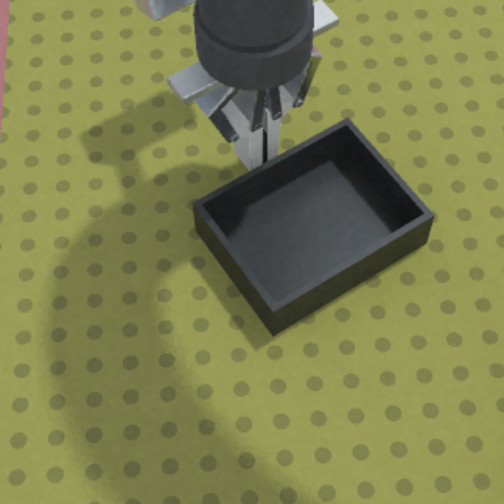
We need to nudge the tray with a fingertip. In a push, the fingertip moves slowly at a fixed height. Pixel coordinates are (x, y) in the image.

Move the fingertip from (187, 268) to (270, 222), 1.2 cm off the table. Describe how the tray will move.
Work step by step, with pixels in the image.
In the image, it goes mostly right.
The center of mass is at (311, 227).
The push's line passes above the center of mass.
Pushing right, above the center of mass, turns it clockwise.
Answer: It slides, and turns clockwise by about 5° (seen from above).
